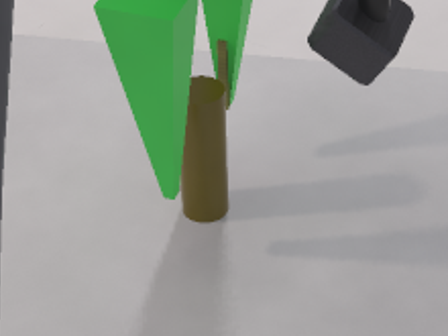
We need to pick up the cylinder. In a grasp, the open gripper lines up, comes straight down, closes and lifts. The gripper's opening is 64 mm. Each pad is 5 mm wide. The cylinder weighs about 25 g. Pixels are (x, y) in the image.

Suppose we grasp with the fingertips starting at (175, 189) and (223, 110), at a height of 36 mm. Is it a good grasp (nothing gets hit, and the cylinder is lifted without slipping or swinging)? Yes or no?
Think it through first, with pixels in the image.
Way in: clear.
The fingers overlap it by 34 mm from their tips.
Width at the pads: 22 mm
Once gripped, the pads press on it head-on.
Weight: about 25 g
Center of mass: (202, 150), 1 mm horizontally from the middle of where it's gripped
The pads can hold that.
Answer: Yes
